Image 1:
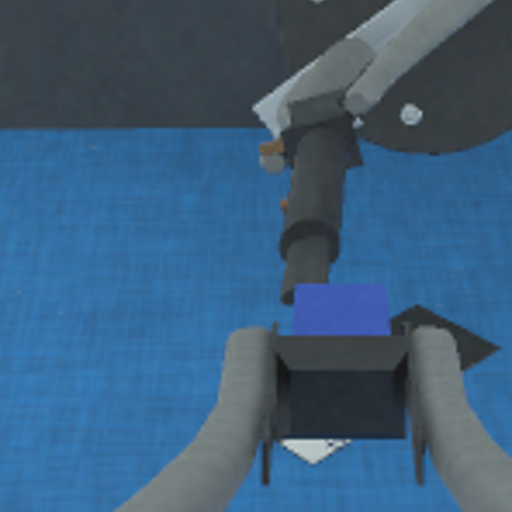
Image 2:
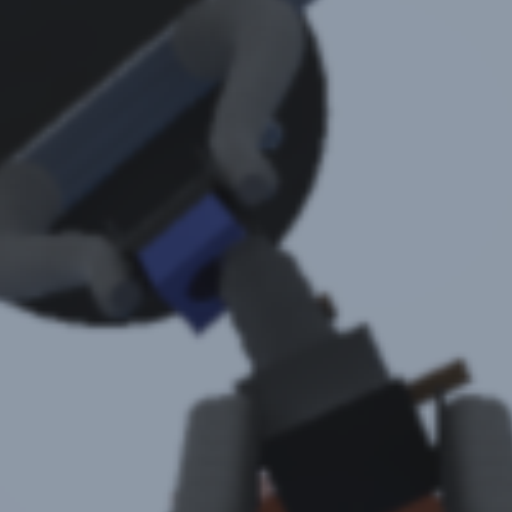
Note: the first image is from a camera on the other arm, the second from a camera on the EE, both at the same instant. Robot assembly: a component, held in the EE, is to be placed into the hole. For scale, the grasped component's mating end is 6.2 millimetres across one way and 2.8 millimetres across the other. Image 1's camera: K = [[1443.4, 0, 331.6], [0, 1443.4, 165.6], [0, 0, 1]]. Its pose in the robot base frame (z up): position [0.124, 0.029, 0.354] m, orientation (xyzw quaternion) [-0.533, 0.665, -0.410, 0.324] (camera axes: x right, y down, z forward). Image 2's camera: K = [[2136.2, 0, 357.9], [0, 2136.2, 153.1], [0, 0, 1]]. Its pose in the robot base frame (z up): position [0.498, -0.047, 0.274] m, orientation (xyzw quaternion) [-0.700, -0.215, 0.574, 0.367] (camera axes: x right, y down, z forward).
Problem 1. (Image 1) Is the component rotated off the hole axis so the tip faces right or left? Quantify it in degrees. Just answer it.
Left, 2°
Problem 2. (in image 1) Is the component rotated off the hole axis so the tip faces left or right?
Left
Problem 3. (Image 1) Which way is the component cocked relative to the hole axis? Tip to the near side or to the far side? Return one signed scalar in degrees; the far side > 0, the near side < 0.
1
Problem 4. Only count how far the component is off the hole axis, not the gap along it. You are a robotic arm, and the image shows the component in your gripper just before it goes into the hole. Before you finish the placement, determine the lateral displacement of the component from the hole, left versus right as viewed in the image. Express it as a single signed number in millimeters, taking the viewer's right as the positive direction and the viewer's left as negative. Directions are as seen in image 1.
-5 mm
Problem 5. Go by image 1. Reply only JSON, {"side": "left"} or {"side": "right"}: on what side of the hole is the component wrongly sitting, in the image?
{"side": "left"}
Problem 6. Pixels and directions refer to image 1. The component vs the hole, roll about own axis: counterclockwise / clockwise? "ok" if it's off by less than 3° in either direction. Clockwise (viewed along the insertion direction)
Clockwise
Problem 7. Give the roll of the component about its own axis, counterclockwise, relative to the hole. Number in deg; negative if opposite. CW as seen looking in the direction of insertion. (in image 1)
-16
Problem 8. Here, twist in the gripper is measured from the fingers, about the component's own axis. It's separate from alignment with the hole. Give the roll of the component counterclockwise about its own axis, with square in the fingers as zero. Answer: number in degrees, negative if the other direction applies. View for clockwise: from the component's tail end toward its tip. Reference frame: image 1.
23
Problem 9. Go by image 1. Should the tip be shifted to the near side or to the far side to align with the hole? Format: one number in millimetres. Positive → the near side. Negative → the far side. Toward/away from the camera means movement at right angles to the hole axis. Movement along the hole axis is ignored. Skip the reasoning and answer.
-1
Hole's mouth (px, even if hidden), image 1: x=340, y=312
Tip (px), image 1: x=303, y=295
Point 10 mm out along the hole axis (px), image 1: x=340, y=282
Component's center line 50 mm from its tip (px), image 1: x=319, y=168
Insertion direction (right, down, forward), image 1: [0.00, 0.29, -0.96]
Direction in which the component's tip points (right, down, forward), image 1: [-0.03, 0.31, -0.95]
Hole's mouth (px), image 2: x=215, y=279
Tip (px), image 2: x=244, y=250
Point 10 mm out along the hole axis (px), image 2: x=227, y=299
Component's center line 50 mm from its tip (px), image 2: x=304, y=369
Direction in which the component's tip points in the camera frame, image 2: [-0.15, -0.16, 0.98]
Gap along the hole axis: 3 mm
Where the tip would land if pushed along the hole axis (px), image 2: x=240, y=245
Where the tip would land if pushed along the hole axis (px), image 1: x=303, y=304
